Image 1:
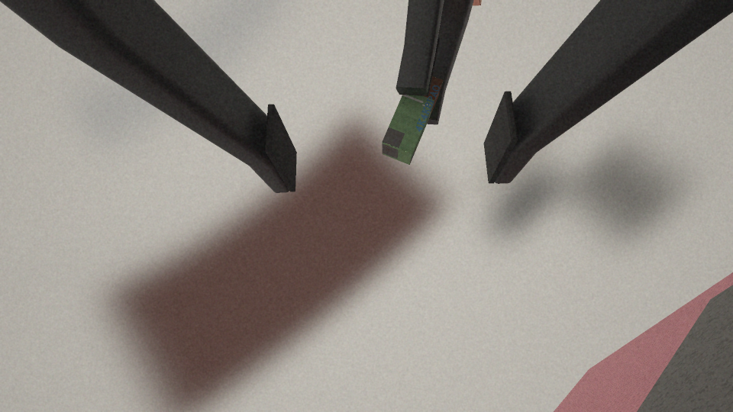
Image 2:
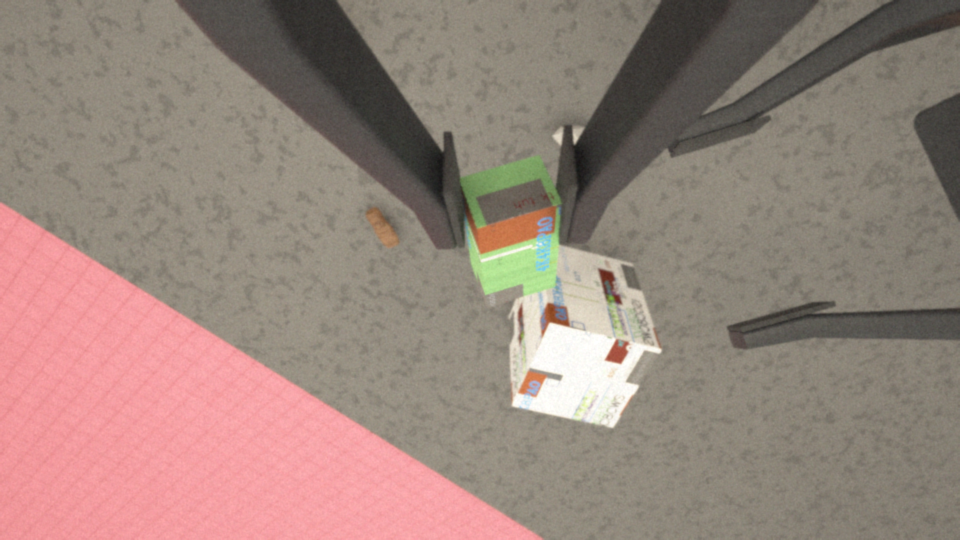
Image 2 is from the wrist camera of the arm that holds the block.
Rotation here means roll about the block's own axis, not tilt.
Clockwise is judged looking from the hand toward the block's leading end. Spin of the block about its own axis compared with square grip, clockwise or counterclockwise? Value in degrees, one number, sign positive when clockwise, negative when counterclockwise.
-17
